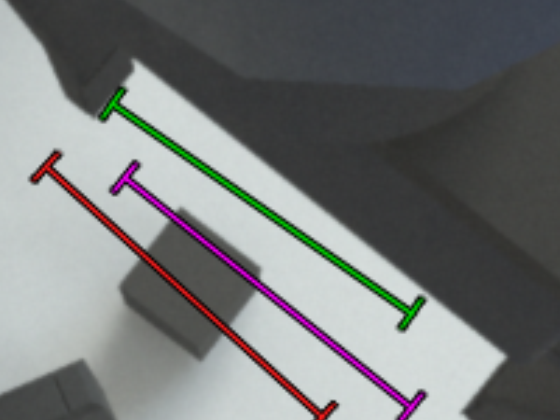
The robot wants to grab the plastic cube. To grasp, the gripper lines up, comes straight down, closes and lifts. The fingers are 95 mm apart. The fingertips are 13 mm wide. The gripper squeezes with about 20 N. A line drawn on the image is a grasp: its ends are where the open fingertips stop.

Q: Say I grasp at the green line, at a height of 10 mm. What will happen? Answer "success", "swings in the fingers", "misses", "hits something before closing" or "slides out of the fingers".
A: misses
